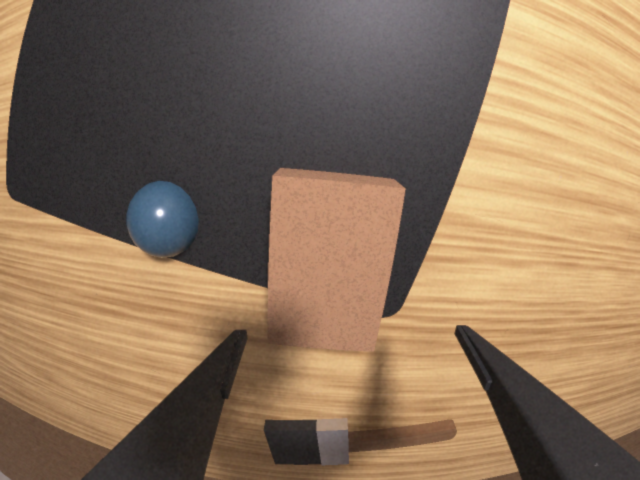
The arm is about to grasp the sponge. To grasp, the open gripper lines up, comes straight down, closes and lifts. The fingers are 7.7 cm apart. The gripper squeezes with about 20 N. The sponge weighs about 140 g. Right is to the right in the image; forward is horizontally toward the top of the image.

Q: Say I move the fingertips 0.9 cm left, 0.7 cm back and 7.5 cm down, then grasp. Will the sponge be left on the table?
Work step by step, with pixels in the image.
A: Open fingertips: (261, 265) and (394, 264)
Their height above the table: 1.2 cm
Way in: clear.
The fingers overlap it by 1.5 cm from their tips.
Width at the pads: 6.4 cm
Once gripped, the pads press on it about 5° from head-on.
Weight: about 140 g
Center of mass: (329, 264), 0.2 cm horizontally from the middle of where it's gripped
The pads can hold that.
Answer: No
